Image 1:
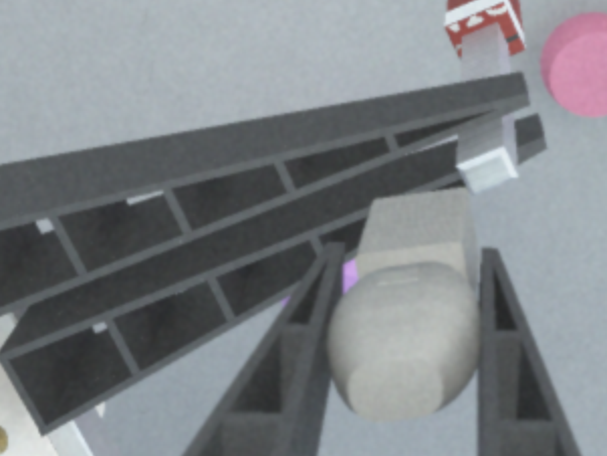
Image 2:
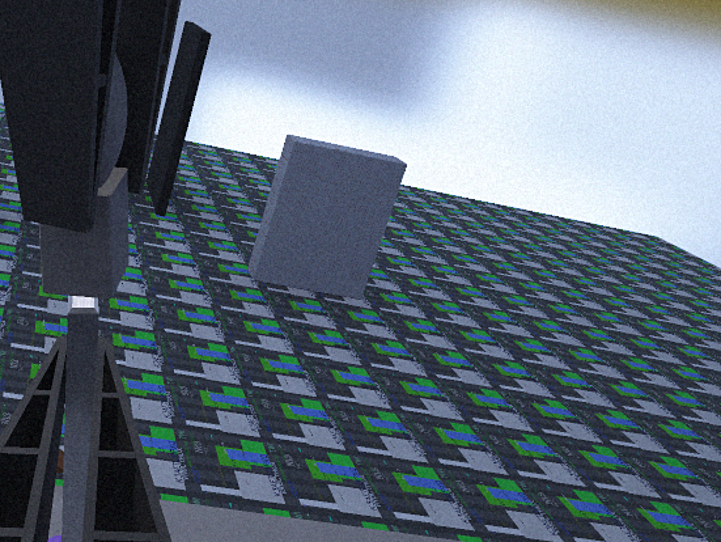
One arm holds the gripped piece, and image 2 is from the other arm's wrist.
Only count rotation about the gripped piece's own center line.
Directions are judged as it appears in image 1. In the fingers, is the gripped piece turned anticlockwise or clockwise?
Anticlockwise
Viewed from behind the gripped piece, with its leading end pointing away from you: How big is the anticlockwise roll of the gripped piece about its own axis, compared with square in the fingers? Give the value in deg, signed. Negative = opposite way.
+11.5
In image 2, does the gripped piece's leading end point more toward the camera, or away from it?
Away
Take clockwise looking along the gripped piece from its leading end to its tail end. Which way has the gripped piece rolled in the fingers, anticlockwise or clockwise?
Clockwise
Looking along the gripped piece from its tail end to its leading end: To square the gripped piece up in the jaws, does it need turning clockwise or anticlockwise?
Clockwise
